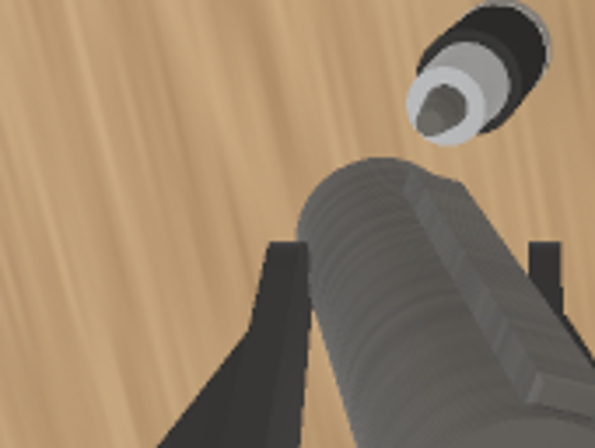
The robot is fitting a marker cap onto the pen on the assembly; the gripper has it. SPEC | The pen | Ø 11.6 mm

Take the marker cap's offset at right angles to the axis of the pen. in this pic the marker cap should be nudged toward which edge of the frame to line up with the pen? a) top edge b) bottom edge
a
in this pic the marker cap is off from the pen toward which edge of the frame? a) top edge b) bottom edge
b
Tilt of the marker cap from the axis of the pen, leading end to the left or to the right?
left
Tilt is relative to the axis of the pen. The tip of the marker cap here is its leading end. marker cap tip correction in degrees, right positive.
25
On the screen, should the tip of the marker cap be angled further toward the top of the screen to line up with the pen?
No
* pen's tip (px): (429, 123)
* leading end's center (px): (378, 235)
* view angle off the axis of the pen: 20°
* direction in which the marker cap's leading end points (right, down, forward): [-0.27, -0.31, 0.91]
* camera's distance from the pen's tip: 17.4 cm
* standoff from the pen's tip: 30 mm
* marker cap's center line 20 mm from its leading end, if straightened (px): (318, 305)
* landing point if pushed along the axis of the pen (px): (444, 156)
